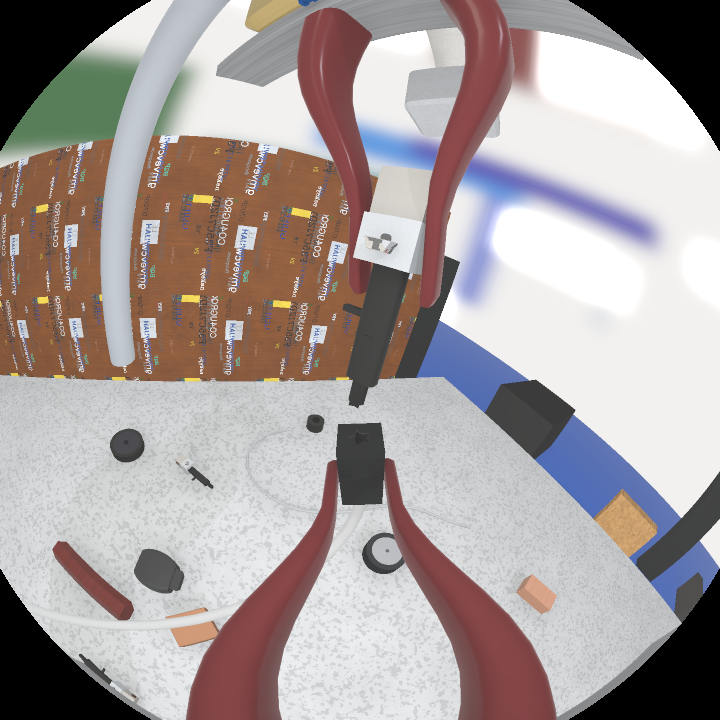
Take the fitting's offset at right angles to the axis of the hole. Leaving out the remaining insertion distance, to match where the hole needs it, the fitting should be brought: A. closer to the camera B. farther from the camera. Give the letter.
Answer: A

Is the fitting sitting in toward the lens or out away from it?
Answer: out

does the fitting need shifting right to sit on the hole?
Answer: yes

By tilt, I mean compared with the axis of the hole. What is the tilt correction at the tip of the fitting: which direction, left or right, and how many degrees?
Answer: Right, 14.6°
